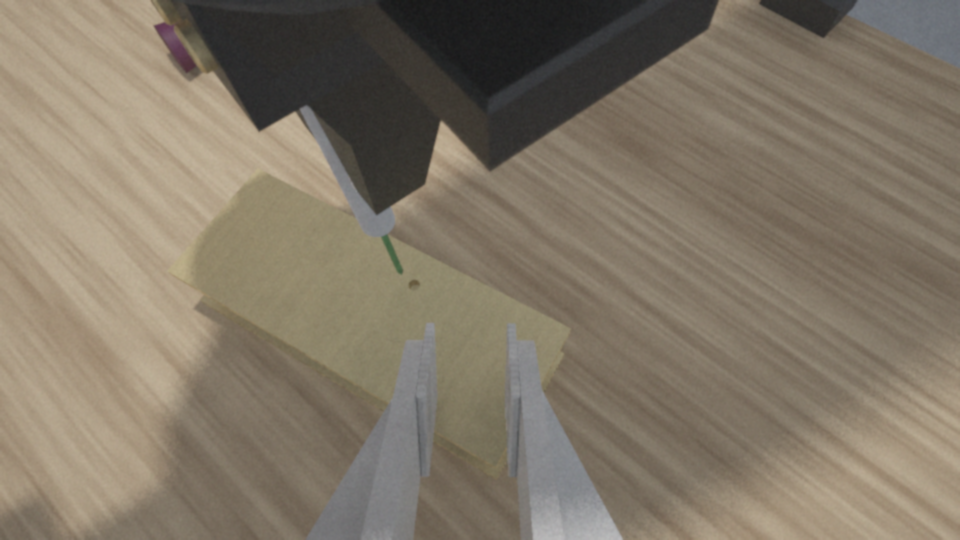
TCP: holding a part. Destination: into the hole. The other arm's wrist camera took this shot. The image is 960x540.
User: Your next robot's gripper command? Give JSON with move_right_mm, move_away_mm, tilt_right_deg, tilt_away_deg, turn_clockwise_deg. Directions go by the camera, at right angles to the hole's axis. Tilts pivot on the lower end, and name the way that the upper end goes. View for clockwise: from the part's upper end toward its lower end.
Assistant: {"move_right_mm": 2.3, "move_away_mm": -2.3, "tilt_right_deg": 2, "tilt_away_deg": 3, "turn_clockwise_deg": 0}
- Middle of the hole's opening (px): (414, 285)
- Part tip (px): (401, 274)
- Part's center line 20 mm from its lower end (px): (387, 243)
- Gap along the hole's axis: 3.8 mm
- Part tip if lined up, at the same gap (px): (412, 279)
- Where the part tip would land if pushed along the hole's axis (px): (403, 280)
